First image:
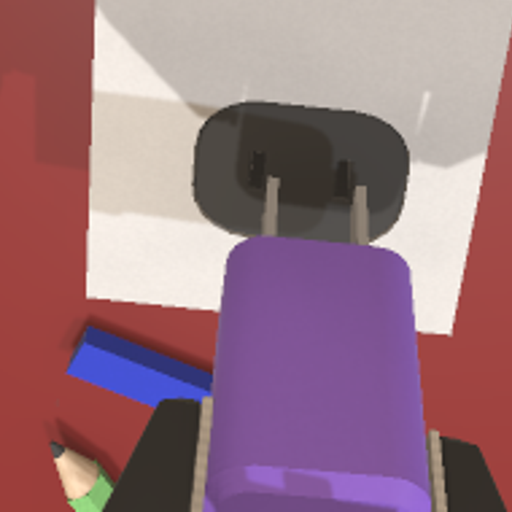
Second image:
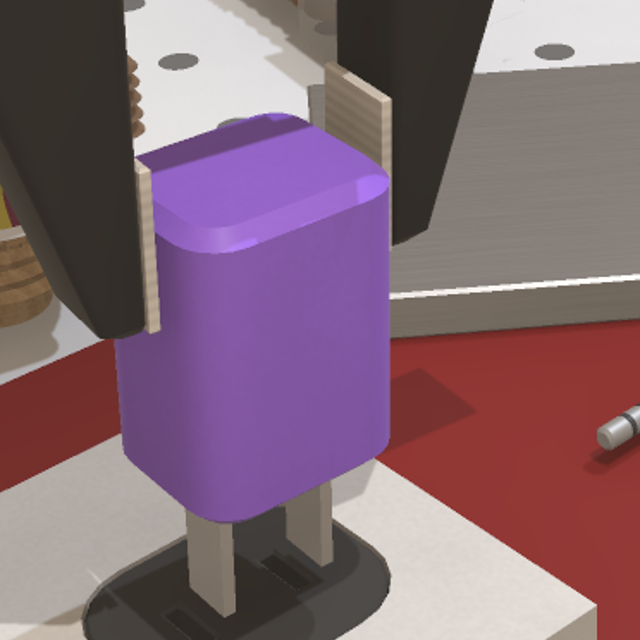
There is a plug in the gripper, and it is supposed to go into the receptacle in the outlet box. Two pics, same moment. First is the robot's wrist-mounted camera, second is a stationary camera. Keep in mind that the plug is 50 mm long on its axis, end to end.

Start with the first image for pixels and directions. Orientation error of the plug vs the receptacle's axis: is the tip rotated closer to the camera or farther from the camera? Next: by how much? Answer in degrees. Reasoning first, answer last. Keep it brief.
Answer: If it were straight, the plug would be seen about 42° from end-on
It's seen about 44° from end-on
Its tail end leans 44 - 42 = 2° farther from the camera, so its tip points closer to the camera
So: 2° closer

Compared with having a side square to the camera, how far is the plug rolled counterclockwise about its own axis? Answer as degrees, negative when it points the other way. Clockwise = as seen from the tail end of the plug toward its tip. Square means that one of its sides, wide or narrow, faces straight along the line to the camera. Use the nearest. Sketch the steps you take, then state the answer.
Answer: Across its tip, its midline runs from [266, 191] to [362, 201]
Square to the camera, that would run from [265, 195] to [363, 196]
So it's rolled about 7° clockwise
So: -7

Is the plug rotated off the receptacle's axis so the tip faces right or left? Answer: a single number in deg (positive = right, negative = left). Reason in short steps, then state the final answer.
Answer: Tip at [314, 196]
30 mm back along its center line: [312, 381]
If it were straight, that would be at [305, 374]
The difference has a component of 8.2 px right
At about 8.29 px/mm, that's 8.2 / 8.29 = 1.0 mm
Its tail end leans asin(1.0 / 30) = 2° that way, so its tip points left
So: -2

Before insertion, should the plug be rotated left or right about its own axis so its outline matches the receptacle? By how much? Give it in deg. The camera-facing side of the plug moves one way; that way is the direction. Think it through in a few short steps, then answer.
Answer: Across its tip, its midline runs from [266, 191] to [362, 201]
Matched to the receptacle, that would run from [266, 192] to [363, 200]
So it's rolled about 1° right
So: 1° left

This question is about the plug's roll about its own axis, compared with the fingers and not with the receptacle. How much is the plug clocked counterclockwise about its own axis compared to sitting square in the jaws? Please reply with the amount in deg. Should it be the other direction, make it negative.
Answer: 5

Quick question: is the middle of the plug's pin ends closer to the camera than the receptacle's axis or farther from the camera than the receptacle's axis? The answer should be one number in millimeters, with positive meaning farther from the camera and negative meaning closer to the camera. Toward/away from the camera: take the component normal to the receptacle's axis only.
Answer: 1.6
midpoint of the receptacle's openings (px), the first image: [300, 176]
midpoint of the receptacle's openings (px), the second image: [237, 596]
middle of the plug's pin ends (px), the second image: [262, 576]
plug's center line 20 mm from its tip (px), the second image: [256, 423]
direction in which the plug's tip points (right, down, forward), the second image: [-0.02, 0.88, 0.47]
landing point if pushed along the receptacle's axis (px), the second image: [263, 592]
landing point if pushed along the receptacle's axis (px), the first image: [315, 185]

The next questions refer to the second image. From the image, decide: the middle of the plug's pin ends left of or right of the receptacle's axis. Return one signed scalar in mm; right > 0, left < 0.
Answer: 2.8

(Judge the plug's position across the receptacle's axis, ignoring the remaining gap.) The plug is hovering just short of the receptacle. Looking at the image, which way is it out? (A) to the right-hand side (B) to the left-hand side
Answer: A
